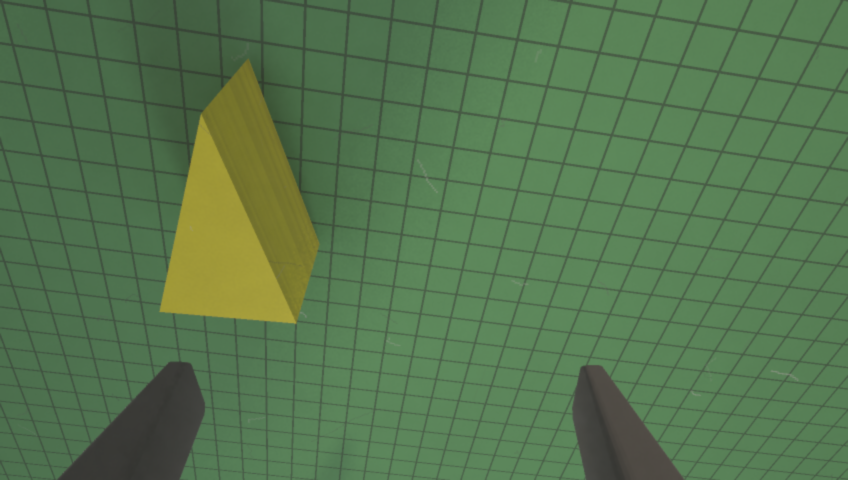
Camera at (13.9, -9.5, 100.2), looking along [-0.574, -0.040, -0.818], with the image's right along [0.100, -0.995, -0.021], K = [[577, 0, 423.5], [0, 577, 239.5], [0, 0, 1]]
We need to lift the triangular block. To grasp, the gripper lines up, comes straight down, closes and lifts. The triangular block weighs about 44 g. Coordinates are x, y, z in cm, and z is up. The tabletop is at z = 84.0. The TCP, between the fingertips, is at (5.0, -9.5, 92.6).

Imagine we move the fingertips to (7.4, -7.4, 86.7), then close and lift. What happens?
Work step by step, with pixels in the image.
Open fingertips: (183, 133) and (473, 133)
Their height above the table: 2.7 cm
Way in: clear.
The fingers overlap it by 1.3 cm from their tips.
Width at the pads: 1.3 cm
Once gripped, the pads press on it about 15° from head-on.
Weight: about 44 g
Center of mass: (241, 219), 3.1 cm horizontally from the middle of where it's gripped
The pads can hold that.
Answer: It's held firmly, and lifts cleanly.
